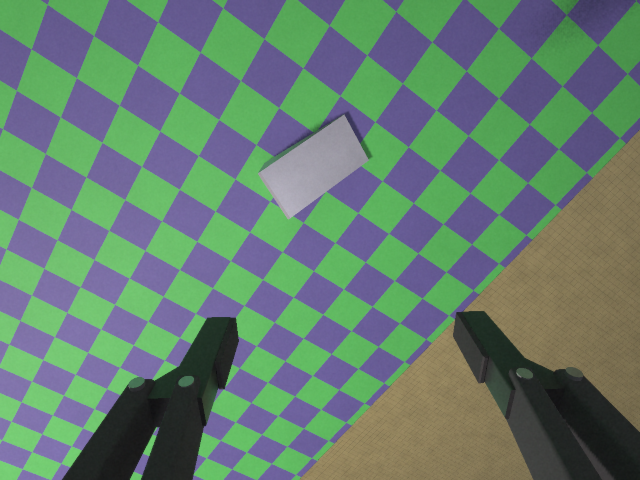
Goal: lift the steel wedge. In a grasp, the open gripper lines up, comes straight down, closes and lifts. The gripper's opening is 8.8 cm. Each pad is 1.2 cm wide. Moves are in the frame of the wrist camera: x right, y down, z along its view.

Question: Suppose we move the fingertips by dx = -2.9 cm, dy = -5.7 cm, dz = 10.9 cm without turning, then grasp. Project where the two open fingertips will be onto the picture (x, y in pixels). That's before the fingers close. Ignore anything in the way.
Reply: [230, 209] and [356, 206]

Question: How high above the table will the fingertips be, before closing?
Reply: 4.0 cm

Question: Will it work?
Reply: No.

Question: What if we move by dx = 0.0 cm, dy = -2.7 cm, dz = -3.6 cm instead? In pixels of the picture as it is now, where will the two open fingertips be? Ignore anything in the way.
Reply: [212, 268] and [495, 261]

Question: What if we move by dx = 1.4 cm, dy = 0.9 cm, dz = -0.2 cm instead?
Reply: [272, 351] and [491, 346]
